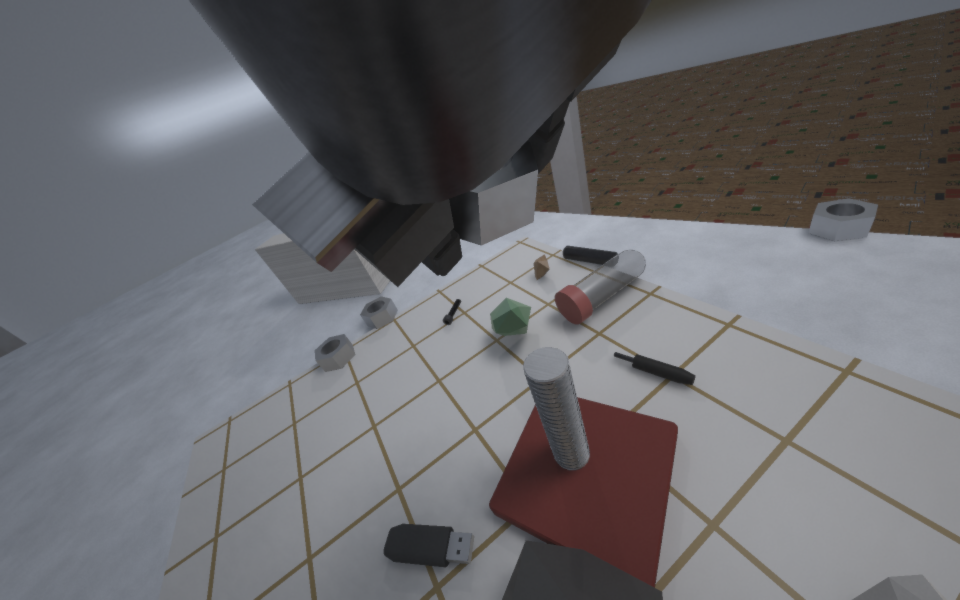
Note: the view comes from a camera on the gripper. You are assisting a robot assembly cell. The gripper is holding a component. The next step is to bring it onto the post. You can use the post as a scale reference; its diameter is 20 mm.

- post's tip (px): [545, 362]
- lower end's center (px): [479, 208]
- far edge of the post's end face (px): [540, 348]
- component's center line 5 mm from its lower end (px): [478, 194]
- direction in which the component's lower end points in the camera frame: [0.05, 0.64, 0.76]
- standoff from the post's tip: 71 mm
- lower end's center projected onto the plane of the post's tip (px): [528, 357]

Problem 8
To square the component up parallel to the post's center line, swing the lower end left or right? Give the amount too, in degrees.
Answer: right, 13 deg

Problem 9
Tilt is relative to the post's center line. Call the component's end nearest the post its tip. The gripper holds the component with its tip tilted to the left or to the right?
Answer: The tip is tilted to the left.

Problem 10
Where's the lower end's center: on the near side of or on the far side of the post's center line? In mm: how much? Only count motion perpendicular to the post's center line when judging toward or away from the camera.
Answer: far side, 6 mm

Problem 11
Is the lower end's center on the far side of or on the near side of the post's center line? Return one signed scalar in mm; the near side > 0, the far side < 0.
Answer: -6

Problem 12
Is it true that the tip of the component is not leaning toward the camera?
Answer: Yes

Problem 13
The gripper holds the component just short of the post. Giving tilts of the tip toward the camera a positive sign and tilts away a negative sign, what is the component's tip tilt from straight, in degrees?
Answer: -15°
